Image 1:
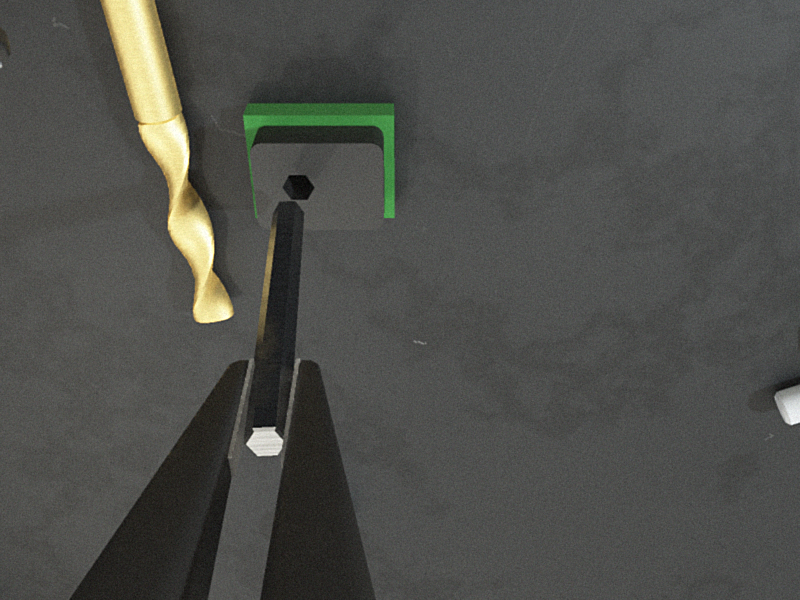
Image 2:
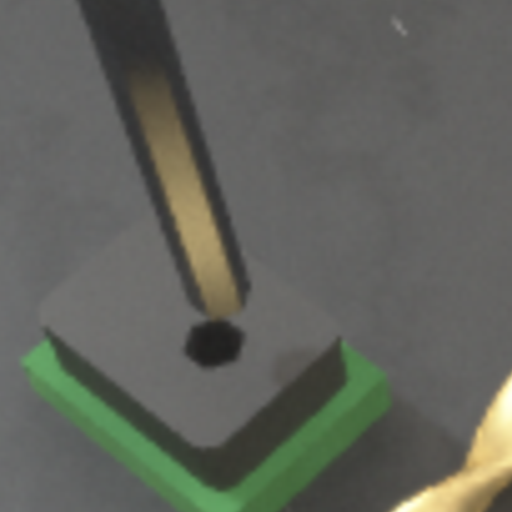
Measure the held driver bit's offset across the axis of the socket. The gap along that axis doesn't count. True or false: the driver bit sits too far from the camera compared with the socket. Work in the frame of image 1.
True
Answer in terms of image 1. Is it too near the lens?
No
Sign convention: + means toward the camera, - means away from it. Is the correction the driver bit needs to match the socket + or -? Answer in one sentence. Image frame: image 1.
The correction is +.
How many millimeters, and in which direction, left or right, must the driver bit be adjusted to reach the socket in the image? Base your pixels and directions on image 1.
1.0 mm, right
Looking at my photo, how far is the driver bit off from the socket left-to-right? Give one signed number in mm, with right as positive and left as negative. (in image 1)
-1.0 mm
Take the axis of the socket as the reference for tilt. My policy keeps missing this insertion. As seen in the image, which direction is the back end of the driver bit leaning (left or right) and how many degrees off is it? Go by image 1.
Right, 3.4 degrees
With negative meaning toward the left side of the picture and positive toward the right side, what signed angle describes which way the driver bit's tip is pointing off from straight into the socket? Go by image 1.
-3.4°
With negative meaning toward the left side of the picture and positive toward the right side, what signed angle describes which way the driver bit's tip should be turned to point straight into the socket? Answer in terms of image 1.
+3.4°
